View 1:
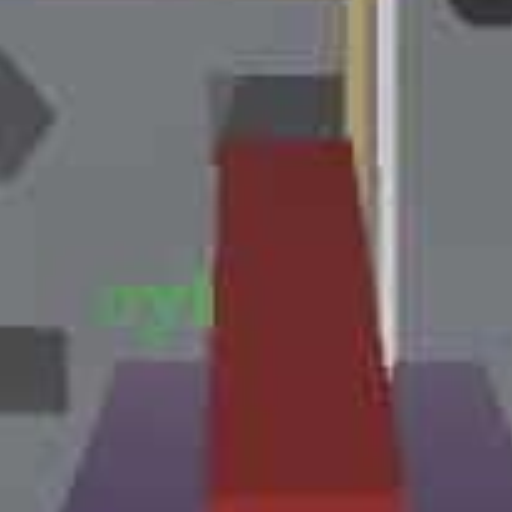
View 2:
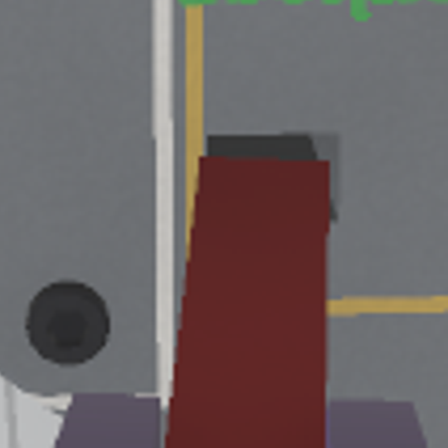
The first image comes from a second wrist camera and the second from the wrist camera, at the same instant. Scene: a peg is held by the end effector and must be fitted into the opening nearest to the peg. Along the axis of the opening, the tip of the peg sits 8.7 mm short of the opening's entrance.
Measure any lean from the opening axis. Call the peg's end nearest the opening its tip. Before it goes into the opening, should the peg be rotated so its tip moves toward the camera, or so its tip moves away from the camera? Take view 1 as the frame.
It should be rotated so its tip moves toward the camera.

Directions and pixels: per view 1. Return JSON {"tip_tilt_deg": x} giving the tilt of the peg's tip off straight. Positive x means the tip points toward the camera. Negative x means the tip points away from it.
{"tip_tilt_deg": -6}
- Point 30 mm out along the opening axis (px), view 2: [314, 326]
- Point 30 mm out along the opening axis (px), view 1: [229, 280]
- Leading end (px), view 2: [263, 199]
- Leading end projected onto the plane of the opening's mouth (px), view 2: [253, 161]

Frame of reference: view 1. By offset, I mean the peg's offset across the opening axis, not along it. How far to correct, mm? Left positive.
2 mm
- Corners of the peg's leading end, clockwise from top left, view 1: [219, 138], [351, 137], [351, 224], [220, 224]
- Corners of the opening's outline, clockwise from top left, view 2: [206, 135], [340, 133], [338, 222], [206, 225]
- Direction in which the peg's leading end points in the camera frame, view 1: [-0.02, -0.27, 0.96]
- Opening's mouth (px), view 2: [273, 179]
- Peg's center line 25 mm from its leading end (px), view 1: [292, 301]

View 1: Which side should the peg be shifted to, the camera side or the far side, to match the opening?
The camera side, 1 mm.

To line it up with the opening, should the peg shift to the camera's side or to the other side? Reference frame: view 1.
the camera's side
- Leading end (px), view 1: [285, 181]
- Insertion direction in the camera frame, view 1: [0.09, -0.34, 0.94]
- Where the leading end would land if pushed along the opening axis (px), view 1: [296, 139]
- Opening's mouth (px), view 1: [275, 120]
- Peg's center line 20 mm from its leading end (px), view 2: [255, 317]

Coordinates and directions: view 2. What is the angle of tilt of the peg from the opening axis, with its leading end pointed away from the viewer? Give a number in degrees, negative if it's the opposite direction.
-2

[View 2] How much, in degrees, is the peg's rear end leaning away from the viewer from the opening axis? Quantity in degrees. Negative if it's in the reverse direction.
+2
